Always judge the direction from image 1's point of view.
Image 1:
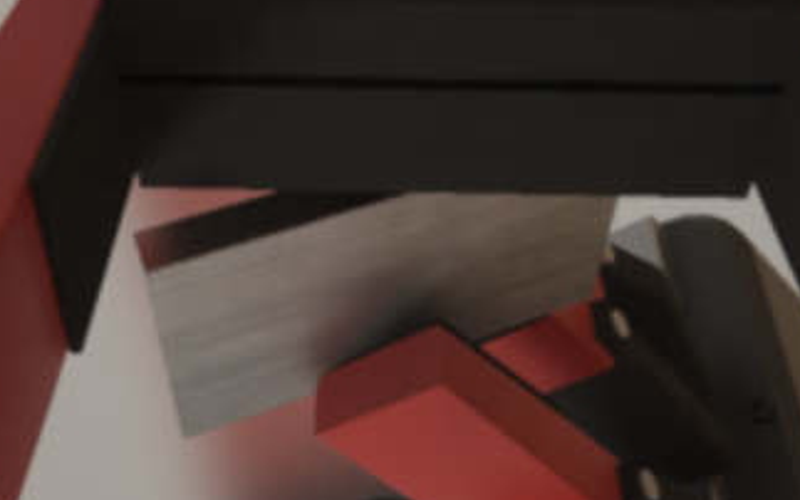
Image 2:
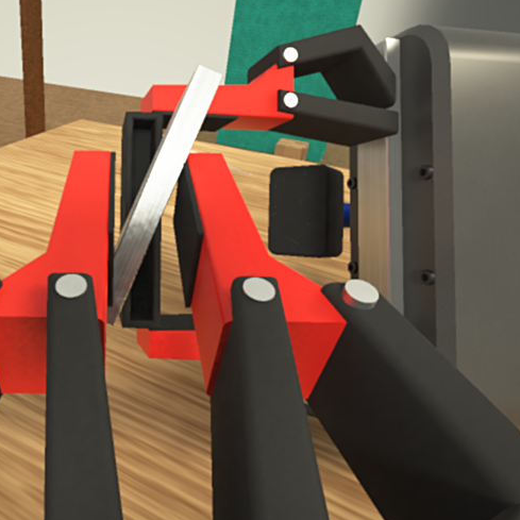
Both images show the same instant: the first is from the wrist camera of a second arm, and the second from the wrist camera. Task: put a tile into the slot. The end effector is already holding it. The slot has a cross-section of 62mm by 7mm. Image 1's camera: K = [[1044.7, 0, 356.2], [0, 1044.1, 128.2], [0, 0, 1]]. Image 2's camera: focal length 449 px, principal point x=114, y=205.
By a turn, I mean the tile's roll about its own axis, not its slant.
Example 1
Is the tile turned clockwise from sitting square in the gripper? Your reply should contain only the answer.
No

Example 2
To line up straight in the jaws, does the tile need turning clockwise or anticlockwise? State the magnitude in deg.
Clockwise, 22.7°

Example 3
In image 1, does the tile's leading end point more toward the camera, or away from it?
Toward
